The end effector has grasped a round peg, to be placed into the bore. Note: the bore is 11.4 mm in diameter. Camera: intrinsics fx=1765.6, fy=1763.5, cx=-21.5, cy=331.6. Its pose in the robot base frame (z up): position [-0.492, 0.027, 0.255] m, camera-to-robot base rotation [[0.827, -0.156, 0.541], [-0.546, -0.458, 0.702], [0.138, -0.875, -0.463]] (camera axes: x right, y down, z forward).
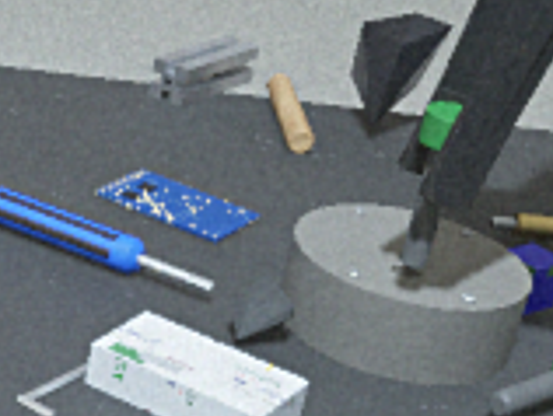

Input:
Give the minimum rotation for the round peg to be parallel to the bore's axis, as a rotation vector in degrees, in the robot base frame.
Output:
[0, 0, 0]
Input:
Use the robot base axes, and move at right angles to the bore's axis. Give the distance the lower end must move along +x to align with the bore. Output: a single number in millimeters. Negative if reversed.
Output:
+15.7
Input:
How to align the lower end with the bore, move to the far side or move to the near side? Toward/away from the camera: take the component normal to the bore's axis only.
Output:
Far side
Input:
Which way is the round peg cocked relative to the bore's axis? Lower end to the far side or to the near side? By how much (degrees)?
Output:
0.0°
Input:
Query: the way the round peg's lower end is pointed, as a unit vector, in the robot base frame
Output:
[0.00, 0.00, -1.00]
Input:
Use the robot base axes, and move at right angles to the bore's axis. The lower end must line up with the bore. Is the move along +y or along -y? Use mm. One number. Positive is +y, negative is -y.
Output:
+14.3
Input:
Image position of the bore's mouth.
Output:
(406, 270)
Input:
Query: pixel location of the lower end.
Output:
(412, 265)
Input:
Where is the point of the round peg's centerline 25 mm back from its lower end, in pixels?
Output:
(430, 202)
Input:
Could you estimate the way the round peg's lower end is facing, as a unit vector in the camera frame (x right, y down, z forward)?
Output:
[-0.14, 0.88, 0.46]
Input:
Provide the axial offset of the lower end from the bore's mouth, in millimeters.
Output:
11.6 mm
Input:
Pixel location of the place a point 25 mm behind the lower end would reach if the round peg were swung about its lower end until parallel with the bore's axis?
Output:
(430, 202)
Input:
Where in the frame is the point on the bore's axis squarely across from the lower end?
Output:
(413, 242)
